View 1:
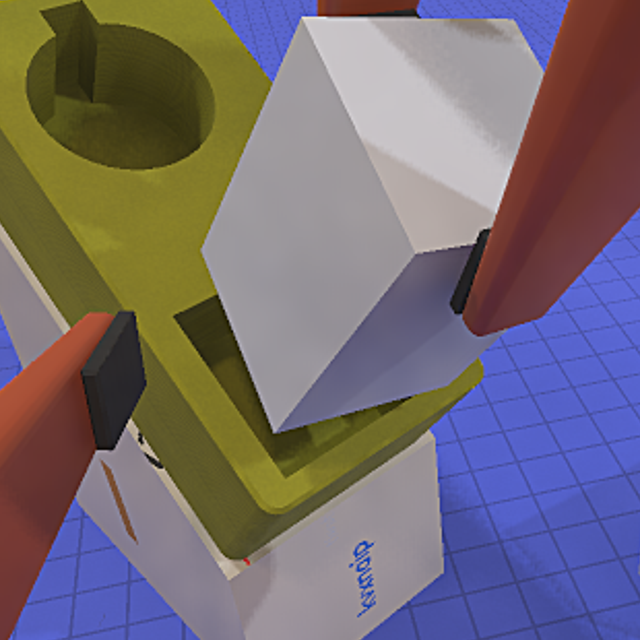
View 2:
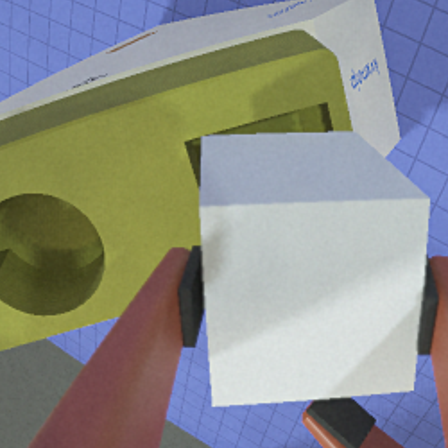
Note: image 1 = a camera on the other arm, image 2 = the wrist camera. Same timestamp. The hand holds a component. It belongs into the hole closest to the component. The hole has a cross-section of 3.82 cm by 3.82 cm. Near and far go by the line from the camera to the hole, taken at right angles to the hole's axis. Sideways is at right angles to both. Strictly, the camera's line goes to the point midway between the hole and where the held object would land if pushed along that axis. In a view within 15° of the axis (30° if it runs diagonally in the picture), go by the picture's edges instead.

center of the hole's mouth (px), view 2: [273, 187]
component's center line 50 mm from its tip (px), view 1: [448, 152]
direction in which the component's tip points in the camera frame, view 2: [-0.14, -0.39, 0.91]
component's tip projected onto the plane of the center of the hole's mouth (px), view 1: [308, 350]

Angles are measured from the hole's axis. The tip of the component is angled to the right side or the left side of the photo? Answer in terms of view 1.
It is angled to the left side.
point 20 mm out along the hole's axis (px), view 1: [336, 305]
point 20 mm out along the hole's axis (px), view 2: [283, 217]

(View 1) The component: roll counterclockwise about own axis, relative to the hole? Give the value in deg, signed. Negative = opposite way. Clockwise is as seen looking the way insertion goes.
-14

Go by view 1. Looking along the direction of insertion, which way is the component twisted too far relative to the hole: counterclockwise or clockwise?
clockwise
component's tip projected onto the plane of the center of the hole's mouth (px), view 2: [273, 186]
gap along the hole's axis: 1.39 cm
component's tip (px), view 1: [327, 320]
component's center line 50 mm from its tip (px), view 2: [310, 291]

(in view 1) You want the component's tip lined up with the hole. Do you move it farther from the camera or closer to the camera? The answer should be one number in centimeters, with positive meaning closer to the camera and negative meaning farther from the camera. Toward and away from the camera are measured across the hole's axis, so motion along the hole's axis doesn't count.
+0.02

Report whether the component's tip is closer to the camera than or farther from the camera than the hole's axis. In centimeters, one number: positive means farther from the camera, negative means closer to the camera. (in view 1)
+0.02
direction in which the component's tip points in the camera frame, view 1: [-0.42, 0.46, 0.78]

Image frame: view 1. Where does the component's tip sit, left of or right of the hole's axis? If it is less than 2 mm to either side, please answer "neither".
neither

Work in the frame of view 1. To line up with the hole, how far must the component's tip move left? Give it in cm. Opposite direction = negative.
+0.01

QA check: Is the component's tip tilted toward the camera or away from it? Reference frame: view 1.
The tip is tilted 5° toward the camera.
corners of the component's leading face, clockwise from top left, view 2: [201, 136], [355, 131], [351, 271], [208, 279]
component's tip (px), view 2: [280, 206]
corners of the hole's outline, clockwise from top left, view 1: [172, 315], [327, 240], [433, 383], [285, 478]
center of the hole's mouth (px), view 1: [308, 351]
